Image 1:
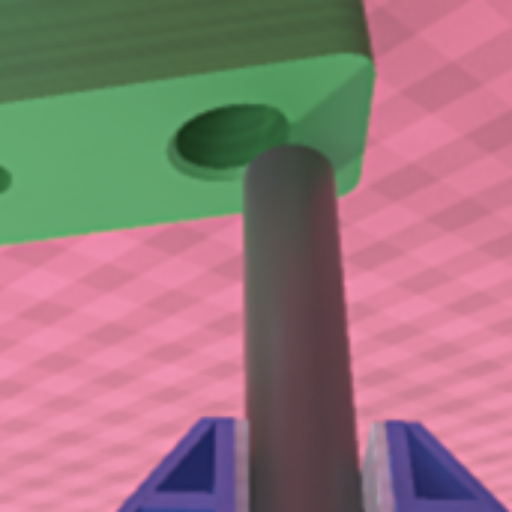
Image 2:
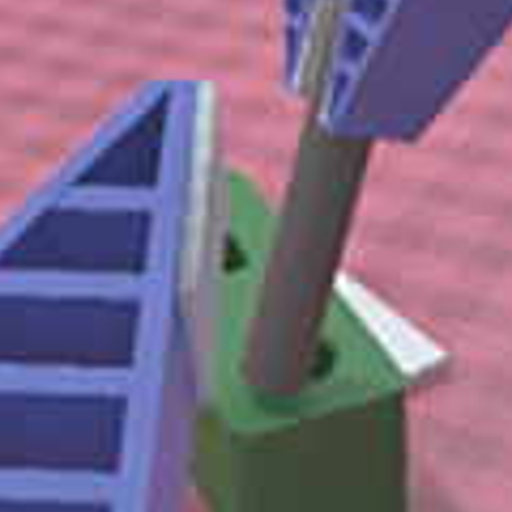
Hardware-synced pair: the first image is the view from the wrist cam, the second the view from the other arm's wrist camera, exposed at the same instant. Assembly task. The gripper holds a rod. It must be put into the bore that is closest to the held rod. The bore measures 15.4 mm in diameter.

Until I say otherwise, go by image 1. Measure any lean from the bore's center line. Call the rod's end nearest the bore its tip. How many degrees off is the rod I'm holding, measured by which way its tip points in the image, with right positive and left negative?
4°
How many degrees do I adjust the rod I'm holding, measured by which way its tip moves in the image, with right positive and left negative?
-4°
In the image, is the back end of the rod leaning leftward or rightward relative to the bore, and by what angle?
Leftward, 4°
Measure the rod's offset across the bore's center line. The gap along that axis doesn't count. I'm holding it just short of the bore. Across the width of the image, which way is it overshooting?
To the right.
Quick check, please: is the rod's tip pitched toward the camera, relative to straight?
No
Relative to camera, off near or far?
Far
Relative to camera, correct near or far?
Near
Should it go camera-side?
Yes.
